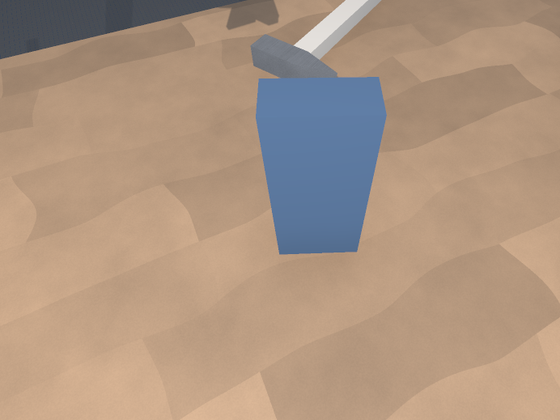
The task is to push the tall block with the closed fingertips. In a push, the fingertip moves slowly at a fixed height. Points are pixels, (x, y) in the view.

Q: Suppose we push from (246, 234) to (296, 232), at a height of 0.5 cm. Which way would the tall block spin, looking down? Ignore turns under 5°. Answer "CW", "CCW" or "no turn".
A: no turn
